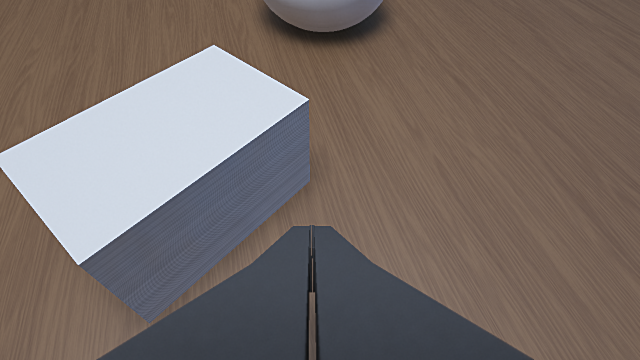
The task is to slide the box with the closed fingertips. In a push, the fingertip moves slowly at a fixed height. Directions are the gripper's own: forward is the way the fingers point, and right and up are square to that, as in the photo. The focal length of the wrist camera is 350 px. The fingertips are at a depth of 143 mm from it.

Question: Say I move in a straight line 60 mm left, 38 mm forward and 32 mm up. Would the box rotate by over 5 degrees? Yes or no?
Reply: No

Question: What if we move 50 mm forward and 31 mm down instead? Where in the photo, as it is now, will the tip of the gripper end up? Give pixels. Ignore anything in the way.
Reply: [312, 262]

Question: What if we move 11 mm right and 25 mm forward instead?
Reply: [334, 224]

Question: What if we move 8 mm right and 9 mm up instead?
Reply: [332, 222]

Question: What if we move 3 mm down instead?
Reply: [311, 250]

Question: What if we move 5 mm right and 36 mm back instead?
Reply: [328, 287]

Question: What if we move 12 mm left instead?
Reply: [283, 244]

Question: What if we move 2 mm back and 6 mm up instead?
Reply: [311, 231]
